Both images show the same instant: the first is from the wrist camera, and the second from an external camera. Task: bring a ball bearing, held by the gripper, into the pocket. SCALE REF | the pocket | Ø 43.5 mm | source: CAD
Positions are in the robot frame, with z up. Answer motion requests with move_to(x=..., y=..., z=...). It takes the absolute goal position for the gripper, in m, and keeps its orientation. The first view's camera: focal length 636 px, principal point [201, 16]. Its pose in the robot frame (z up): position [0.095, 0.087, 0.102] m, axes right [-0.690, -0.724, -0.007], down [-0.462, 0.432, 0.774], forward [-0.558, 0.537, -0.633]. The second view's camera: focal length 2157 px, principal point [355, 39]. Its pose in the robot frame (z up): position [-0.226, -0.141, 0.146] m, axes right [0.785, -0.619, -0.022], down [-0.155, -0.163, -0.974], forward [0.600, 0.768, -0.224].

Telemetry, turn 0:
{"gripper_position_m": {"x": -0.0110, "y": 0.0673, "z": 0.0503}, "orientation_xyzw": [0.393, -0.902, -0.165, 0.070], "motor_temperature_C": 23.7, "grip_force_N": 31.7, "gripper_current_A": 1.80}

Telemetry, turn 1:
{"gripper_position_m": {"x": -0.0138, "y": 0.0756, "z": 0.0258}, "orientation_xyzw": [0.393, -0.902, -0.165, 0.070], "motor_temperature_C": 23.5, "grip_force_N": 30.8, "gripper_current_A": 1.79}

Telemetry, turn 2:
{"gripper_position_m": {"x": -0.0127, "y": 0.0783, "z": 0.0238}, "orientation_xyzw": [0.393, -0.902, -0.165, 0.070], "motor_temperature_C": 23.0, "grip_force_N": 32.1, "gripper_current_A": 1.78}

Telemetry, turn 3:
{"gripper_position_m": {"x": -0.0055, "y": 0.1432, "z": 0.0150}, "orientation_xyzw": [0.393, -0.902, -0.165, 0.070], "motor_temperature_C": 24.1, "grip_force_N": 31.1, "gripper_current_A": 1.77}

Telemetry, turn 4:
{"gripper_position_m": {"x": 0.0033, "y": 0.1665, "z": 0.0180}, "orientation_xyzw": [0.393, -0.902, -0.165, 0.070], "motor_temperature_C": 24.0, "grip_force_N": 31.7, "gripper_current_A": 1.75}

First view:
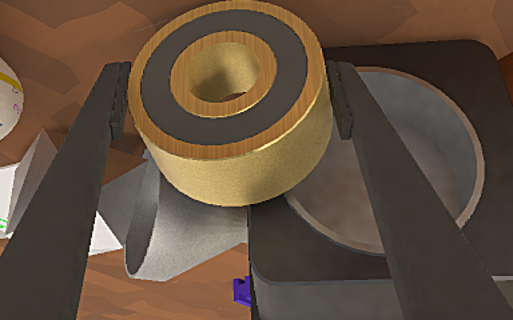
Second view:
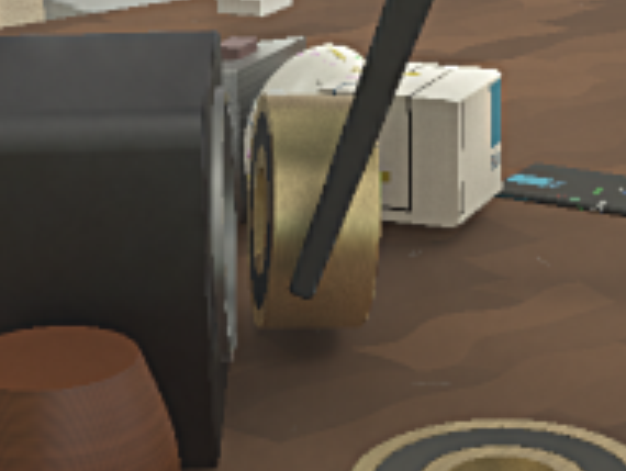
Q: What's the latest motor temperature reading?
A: 24.0 C
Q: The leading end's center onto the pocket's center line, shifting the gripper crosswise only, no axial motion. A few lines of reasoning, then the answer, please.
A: Now at {"x": 0.0033, "y": 0.1665, "z": 0.0180}
Move by {"x": -0.0184, "y": -0.0243, "z": 0.0072}
x: 0.0033 - 0.0184 = -0.0151
y: 0.1665 - 0.0243 = 0.1422
z: 0.0180 + 0.0072 = 0.0252
Answer: move_to(x=-0.0151, y=0.1422, z=0.0252)
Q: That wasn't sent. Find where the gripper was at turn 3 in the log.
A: {"x": -0.0055, "y": 0.1432, "z": 0.0150}
